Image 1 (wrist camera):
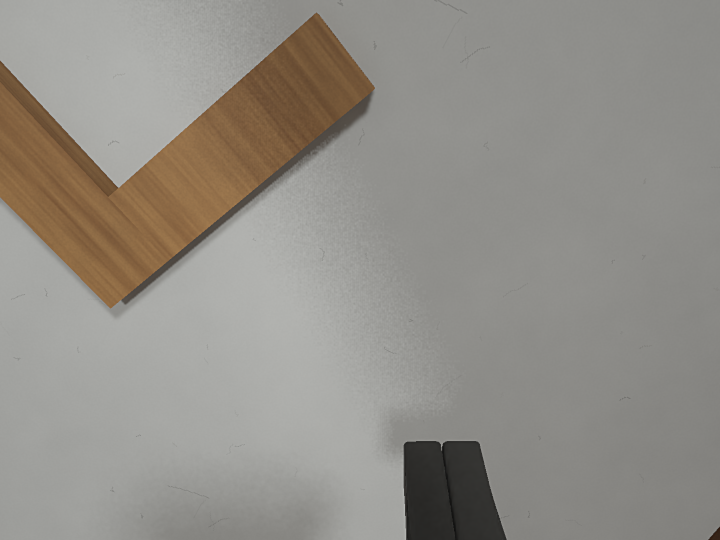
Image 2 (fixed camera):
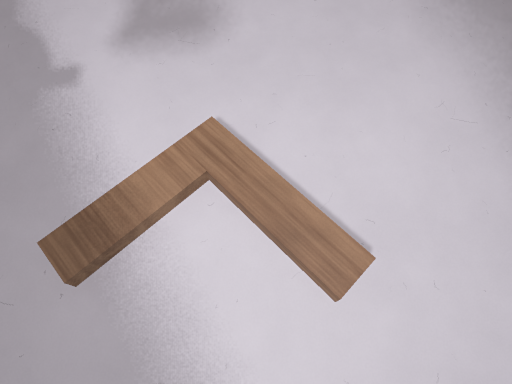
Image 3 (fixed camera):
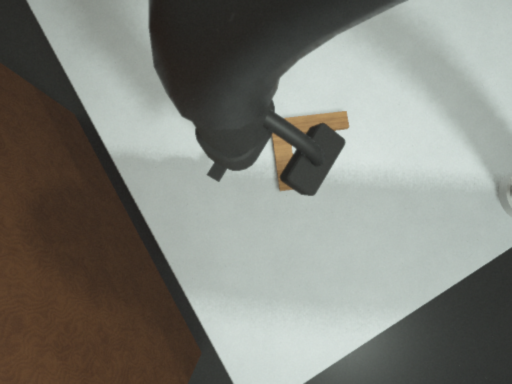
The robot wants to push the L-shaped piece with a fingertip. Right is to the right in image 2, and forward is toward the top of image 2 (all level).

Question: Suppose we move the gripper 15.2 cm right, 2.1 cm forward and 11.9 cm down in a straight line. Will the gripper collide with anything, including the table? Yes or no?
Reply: No
